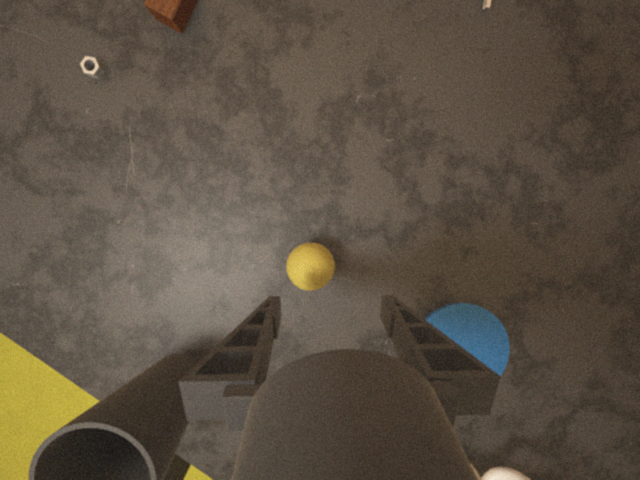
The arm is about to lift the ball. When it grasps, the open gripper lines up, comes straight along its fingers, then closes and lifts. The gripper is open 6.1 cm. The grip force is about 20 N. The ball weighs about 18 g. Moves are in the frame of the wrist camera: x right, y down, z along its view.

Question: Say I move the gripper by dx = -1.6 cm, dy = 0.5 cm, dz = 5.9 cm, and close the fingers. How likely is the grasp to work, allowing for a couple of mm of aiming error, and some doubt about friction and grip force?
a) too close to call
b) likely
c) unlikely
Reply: c
